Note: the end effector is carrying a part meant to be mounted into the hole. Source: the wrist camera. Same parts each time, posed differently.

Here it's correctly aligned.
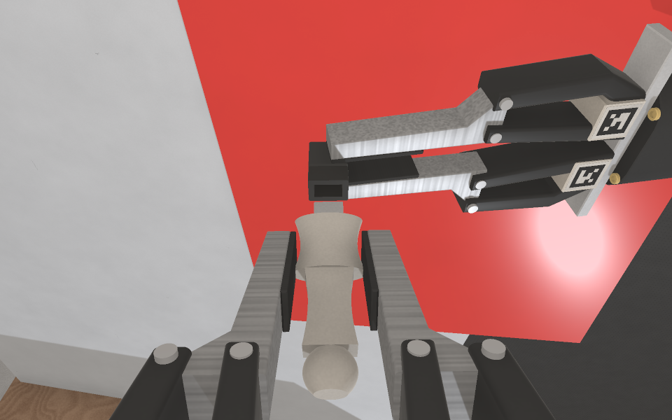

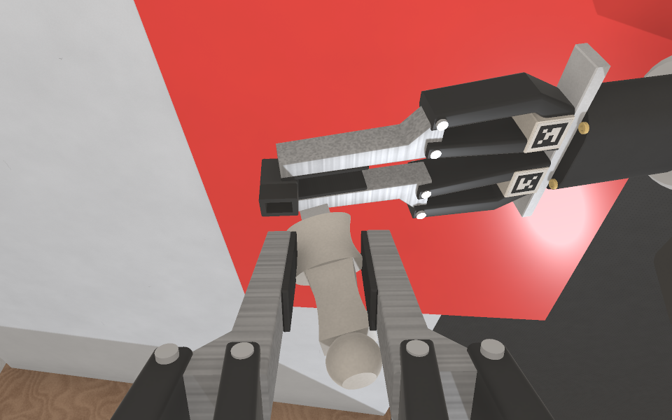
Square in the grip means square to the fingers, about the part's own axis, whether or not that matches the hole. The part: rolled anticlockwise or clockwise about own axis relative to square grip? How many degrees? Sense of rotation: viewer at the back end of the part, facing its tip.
anticlockwise, 11°
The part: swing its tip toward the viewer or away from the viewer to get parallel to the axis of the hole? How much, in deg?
toward, 11°
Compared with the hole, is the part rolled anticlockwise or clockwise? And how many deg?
anticlockwise, 9°
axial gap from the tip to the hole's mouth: 12 mm

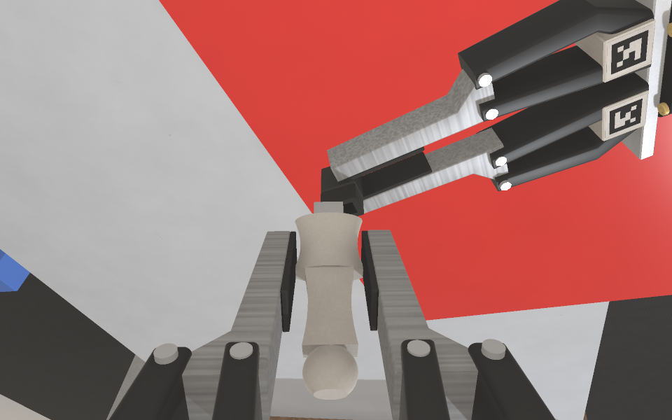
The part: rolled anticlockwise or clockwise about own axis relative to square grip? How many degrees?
0°
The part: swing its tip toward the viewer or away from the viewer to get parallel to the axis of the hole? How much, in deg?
0°
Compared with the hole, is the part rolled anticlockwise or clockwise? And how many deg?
clockwise, 22°
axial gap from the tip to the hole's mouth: 10 mm

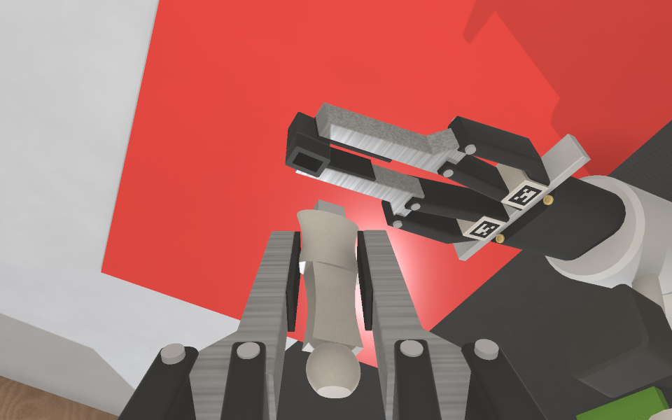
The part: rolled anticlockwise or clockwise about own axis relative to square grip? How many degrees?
clockwise, 25°
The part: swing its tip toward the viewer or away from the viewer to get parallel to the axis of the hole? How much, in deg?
toward, 1°
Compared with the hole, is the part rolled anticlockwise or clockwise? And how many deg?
anticlockwise, 4°
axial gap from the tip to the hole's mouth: 22 mm

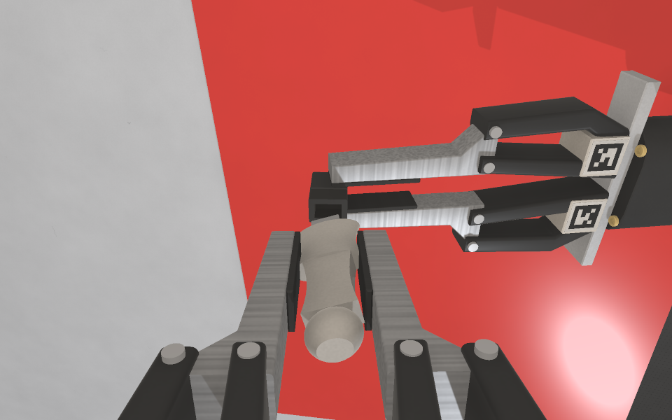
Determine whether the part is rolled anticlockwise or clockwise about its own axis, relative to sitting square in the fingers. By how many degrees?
anticlockwise, 15°
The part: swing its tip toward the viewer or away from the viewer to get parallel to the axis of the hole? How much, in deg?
toward, 8°
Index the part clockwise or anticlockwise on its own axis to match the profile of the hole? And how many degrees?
clockwise, 15°
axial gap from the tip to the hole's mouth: 9 mm

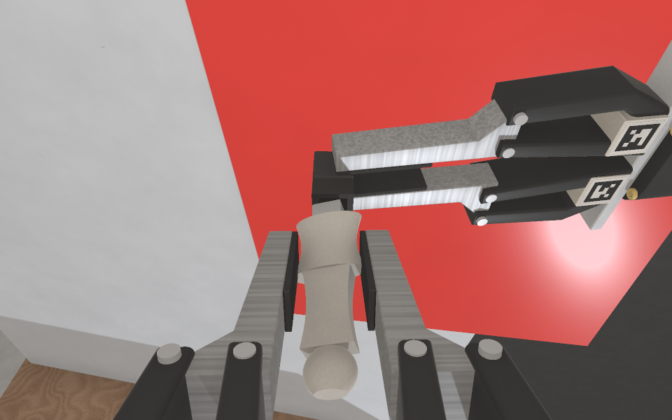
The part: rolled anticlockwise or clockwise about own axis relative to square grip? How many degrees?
anticlockwise, 15°
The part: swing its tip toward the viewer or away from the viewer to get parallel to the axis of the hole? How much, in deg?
toward, 2°
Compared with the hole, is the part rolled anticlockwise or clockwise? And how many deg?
anticlockwise, 15°
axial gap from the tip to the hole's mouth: 1 mm

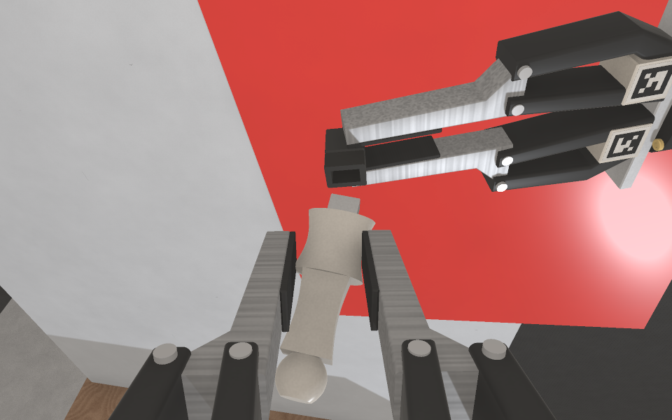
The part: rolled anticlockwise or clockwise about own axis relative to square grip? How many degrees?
anticlockwise, 2°
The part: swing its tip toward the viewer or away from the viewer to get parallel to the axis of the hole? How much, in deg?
away, 13°
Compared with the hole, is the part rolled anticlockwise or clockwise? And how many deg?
clockwise, 7°
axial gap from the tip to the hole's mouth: 12 mm

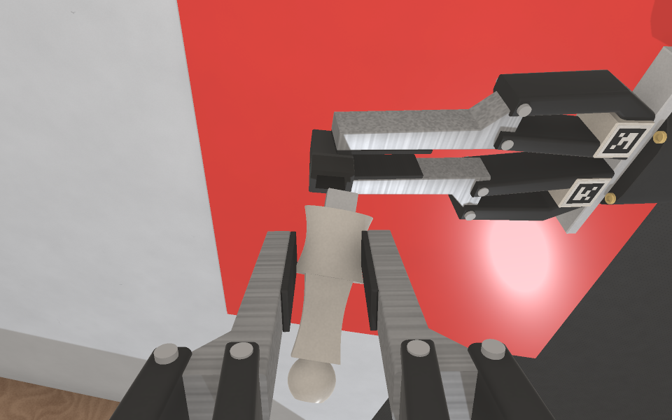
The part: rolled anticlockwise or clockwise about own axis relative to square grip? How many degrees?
clockwise, 6°
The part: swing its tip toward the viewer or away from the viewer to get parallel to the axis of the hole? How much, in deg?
away, 30°
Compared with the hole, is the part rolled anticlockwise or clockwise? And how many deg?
clockwise, 1°
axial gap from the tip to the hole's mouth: 5 mm
